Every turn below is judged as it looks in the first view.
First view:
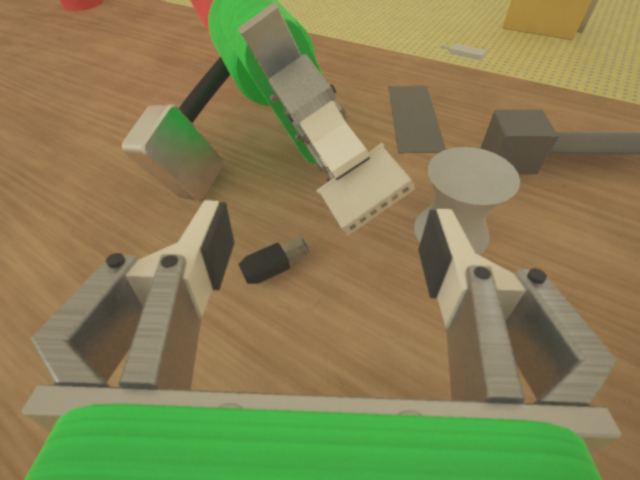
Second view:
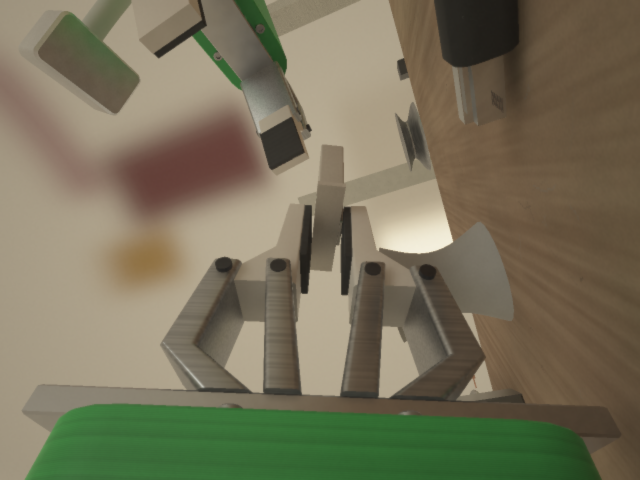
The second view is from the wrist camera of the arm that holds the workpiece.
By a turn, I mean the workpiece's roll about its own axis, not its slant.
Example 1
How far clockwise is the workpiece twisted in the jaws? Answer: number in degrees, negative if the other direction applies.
-4.3
